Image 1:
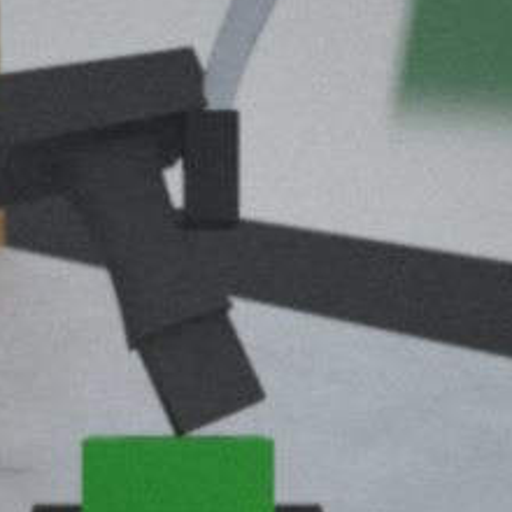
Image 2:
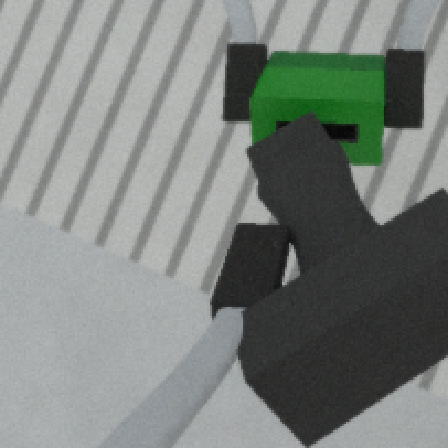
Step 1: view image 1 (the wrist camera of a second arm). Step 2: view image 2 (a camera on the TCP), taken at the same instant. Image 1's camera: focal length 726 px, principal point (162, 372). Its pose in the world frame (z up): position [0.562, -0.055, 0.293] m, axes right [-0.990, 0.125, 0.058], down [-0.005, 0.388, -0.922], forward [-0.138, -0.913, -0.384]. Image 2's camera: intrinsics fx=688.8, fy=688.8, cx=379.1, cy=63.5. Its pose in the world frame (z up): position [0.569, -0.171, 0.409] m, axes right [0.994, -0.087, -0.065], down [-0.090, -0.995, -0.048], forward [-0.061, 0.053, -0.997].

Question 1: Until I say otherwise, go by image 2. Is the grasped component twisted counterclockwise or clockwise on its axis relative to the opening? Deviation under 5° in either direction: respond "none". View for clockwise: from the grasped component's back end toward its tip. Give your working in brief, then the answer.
Across its tip, its midline runs from (249, 153) to (313, 115)
Matched to the opening, that would run from (245, 140) to (316, 128)
So it's rolled about 25° counterclockwise
Final answer: Counterclockwise
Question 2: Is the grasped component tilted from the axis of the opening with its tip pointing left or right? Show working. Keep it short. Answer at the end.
Tip at (281, 134)
50 mm back along its center line: (348, 264)
If it were straight, that would be at (241, 257)
The difference has a component of 106.0 px right
At about 5.12 px/mm, that's 106.0 / 5.12 = 20.7 mm
Its back end leans asin(20.7 / 50) = 24° that way, so its tip points left
Final answer: Left
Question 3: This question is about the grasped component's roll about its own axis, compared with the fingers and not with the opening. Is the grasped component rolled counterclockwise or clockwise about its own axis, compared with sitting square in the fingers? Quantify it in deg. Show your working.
Across its tip, its midline runs from (249, 153) to (313, 115)
Square in the fingers, that would run from (245, 141) to (316, 127)
So it's rolled about 24° counterclockwise
Final answer: 24° counterclockwise
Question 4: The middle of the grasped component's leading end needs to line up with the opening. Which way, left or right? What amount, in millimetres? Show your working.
Tip at (281, 134), opening at (317, 132)
Gap along the axis ≈ 3.8 mm
Pushed straight in, it lands at (284, 127)
Its miss has a component of 33.0 px left
Scale that way ≈ 3.8 px/mm
Offset = 33.0 / 3.8 = 8.7 mm
Final answer: 8.7 mm right
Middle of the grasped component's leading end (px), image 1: (222, 418)
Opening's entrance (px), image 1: (177, 437)
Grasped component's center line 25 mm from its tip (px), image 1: (169, 301)
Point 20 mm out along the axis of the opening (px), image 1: (177, 334)
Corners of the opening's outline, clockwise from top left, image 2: (278, 123), (355, 126), (355, 140), (278, 137)
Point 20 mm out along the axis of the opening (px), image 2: (308, 171)
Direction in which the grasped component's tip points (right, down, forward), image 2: [-0.38, -0.43, 0.82]
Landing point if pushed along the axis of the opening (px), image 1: (222, 438)
